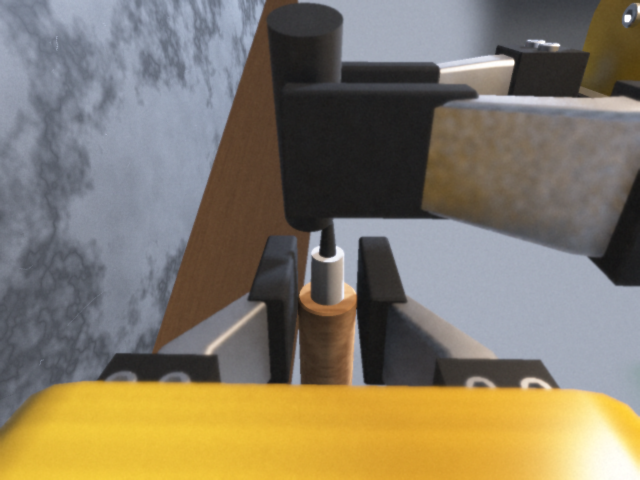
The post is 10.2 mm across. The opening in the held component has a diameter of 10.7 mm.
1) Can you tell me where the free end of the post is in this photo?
(328, 222)
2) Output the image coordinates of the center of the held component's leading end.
(309, 213)
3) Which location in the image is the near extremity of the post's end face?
(328, 224)
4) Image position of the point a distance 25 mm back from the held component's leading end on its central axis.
(307, 137)
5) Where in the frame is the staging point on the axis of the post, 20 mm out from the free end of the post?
(328, 150)
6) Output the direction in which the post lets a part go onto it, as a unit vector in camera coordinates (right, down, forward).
[0.00, 0.86, 0.50]
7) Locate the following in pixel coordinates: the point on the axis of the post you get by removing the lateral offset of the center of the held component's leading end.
(328, 214)
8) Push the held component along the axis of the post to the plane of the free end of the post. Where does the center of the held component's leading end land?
(309, 221)
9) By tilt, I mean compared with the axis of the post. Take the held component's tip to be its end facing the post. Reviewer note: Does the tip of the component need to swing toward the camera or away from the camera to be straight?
The tip needs to swing 21° toward the camera.
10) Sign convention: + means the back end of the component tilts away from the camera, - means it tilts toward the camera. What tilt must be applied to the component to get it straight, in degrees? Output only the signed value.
+21
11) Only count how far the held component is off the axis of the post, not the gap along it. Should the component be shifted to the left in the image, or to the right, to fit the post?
It should be shifted to the right.
